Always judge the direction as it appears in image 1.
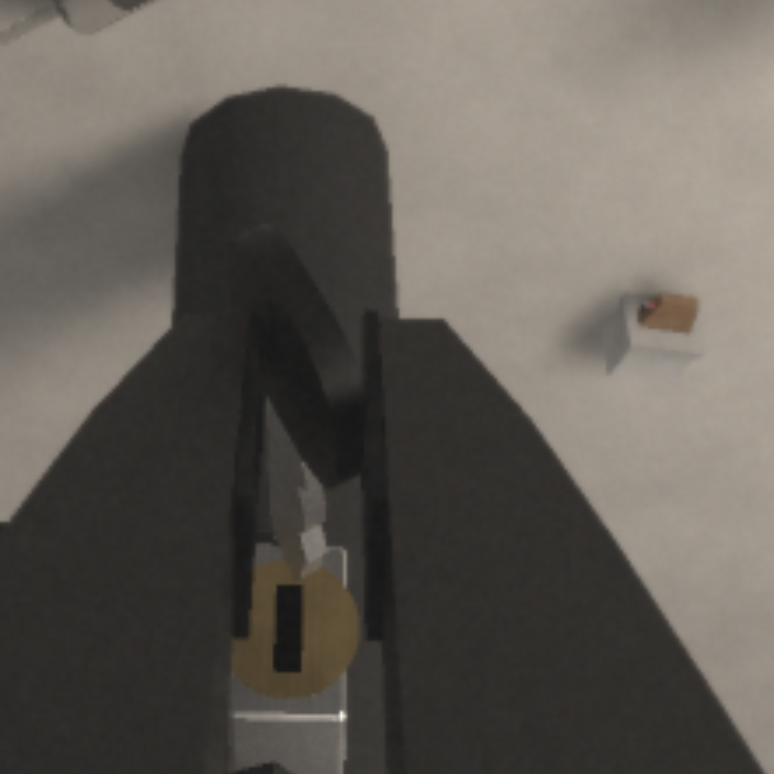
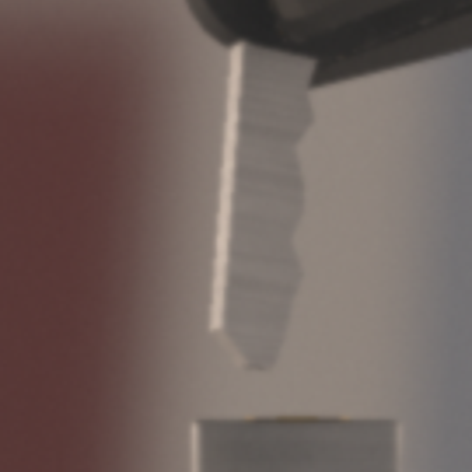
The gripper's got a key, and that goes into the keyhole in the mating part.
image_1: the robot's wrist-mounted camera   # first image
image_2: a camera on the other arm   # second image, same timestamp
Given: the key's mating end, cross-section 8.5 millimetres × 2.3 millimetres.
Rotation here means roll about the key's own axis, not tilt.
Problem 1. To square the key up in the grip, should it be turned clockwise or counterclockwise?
Clockwise
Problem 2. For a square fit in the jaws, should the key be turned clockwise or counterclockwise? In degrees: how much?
Clockwise, 29°
